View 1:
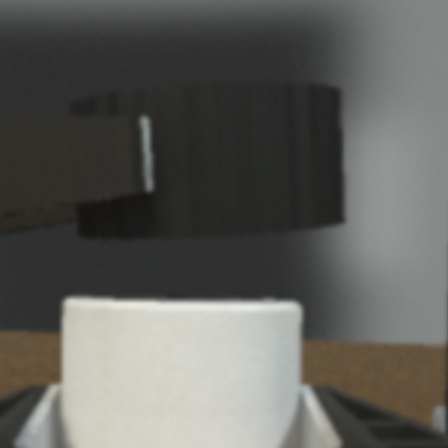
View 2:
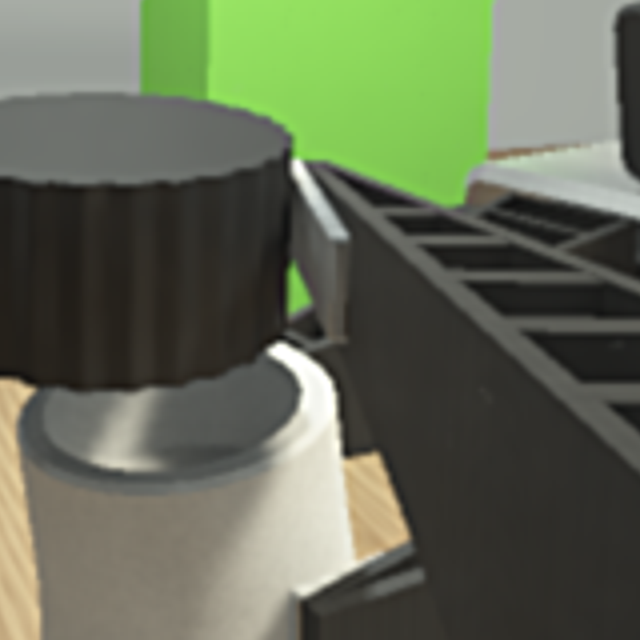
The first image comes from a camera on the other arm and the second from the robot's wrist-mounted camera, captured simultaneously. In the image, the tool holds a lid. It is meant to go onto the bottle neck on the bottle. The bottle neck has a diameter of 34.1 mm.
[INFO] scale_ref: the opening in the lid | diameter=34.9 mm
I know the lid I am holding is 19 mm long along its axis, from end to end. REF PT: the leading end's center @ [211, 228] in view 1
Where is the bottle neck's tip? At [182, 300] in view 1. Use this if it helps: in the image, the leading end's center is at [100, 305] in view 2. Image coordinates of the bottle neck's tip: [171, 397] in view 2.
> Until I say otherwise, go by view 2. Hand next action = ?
Swing the lid's back end 8 deg to the left, pivoting on its leading end. Move the lid 6.1 mm to the right and 1.2 mm nearer to the camera. Then slide it straight on.
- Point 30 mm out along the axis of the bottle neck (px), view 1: [186, 94]
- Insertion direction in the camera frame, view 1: [-0.02, 1.00, -0.02]
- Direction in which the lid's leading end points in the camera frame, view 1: [0.05, 0.99, 0.10]
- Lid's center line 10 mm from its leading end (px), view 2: [101, 214]
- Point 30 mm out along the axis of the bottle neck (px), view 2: [134, 126]
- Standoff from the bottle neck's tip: 10.8 mm
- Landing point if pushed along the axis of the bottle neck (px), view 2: [114, 400]
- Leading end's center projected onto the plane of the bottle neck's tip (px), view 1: [209, 300]

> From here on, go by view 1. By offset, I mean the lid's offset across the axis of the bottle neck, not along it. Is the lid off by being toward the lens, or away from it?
Away from the lens, 4.8 mm.

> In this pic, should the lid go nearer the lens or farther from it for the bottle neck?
Nearer

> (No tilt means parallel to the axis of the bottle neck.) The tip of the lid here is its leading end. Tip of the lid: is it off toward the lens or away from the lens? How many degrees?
Away from the lens, 7°

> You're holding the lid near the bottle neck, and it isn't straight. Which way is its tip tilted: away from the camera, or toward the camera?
away
